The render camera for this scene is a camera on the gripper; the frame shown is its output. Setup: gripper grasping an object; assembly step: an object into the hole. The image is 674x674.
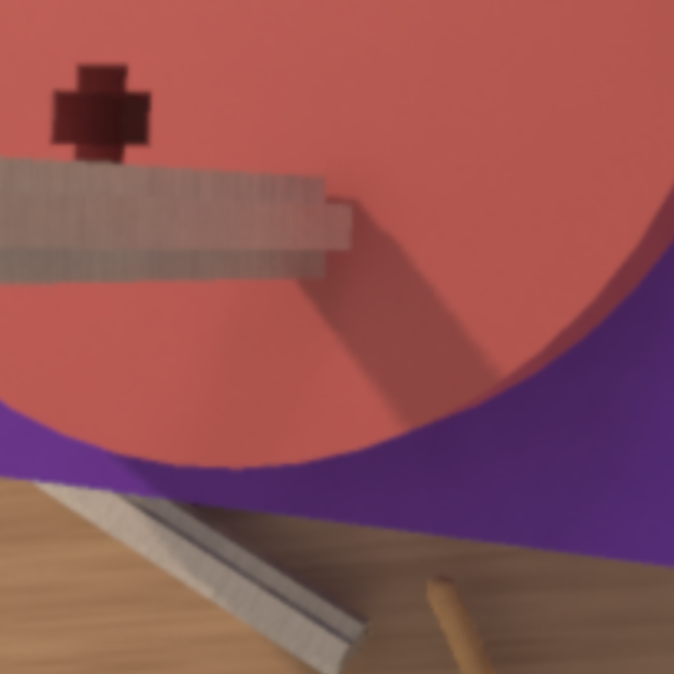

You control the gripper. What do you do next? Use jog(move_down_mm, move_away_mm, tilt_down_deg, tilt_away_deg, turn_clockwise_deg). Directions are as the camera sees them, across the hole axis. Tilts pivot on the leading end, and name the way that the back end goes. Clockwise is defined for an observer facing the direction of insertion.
jog(-10.8, 24.1, 1, -10, 3)
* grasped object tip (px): [305, 227]
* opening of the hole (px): [100, 118]
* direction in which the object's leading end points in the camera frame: [0.66, -0.02, 0.76]
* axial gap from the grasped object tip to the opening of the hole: 3 mm
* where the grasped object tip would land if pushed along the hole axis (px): [314, 226]
